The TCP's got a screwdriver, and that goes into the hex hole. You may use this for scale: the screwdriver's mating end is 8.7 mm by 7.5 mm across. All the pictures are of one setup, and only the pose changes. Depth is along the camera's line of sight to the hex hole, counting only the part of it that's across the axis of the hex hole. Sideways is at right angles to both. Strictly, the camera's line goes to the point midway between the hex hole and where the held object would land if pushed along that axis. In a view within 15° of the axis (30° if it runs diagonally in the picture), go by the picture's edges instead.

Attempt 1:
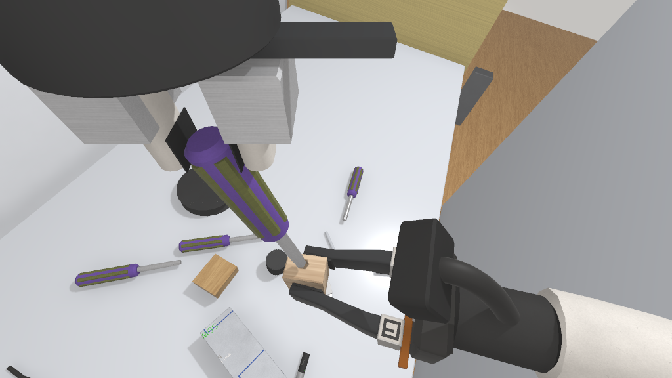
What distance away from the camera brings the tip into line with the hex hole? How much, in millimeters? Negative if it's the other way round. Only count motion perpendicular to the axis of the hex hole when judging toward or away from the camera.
1.4
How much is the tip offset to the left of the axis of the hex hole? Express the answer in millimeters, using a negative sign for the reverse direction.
1.2

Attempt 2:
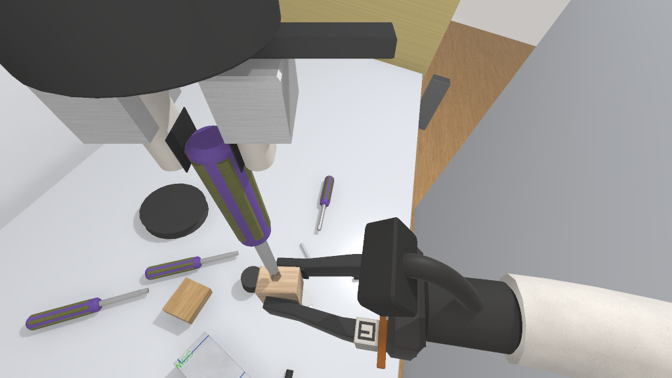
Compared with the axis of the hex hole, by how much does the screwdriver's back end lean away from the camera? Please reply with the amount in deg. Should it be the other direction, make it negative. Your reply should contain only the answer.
0
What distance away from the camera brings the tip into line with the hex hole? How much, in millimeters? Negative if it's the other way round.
-1.4
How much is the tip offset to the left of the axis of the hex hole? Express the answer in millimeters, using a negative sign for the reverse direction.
-0.8

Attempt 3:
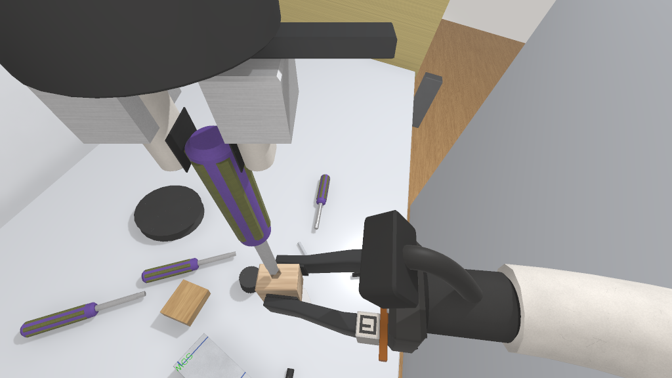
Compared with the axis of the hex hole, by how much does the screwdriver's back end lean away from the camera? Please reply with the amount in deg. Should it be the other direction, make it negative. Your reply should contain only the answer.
0
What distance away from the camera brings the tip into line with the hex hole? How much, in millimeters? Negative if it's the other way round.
0.0
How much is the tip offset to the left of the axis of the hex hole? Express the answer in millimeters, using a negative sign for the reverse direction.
0.0

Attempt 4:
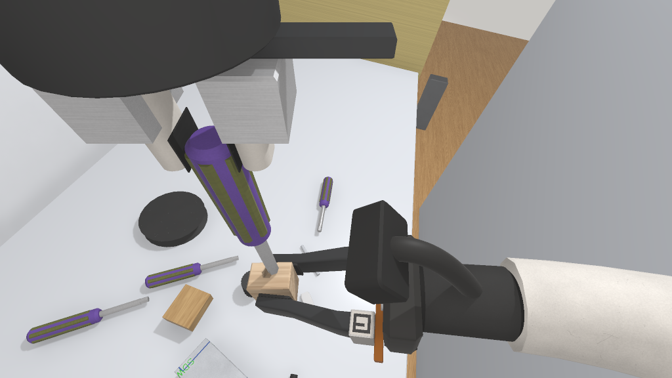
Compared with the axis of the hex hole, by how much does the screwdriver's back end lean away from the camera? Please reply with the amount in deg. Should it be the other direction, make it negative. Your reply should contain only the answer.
-3
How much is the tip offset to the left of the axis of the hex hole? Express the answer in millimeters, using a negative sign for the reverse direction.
-4.9

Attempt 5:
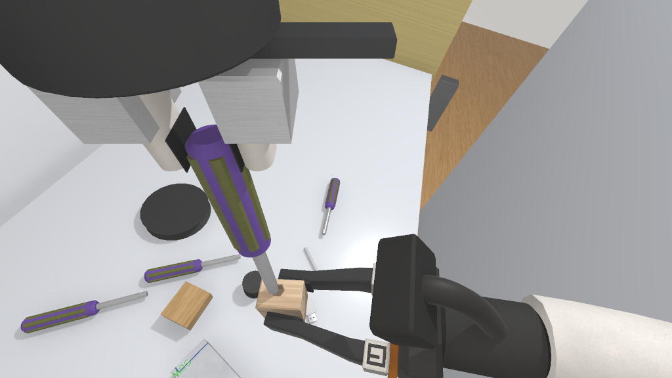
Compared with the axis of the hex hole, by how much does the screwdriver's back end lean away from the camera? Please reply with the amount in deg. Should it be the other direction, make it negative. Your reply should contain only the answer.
7
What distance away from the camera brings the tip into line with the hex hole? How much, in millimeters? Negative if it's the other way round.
-2.0
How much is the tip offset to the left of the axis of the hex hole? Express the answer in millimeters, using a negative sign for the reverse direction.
2.5

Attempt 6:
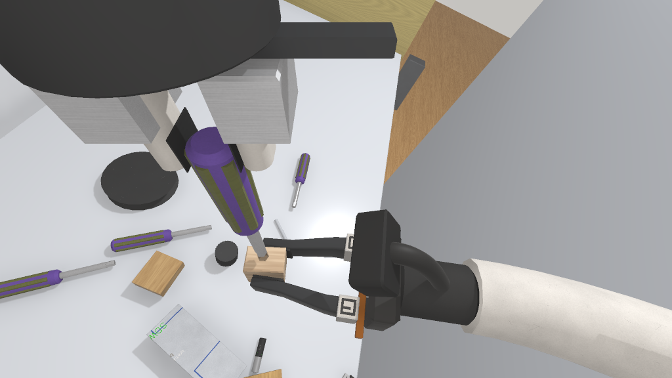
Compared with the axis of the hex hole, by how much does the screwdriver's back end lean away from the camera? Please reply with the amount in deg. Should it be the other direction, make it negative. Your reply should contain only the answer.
0
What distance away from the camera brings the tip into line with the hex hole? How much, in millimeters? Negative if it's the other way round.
0.0
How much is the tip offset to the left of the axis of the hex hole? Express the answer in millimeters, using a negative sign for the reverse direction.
0.1

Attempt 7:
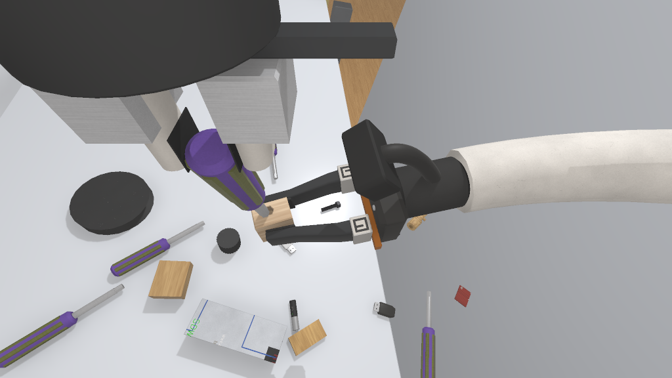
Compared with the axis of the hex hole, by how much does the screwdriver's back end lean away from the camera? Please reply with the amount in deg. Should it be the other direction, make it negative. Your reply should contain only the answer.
-12
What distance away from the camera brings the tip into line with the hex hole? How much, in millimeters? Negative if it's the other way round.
1.2
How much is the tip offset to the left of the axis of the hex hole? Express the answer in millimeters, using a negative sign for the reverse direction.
3.6
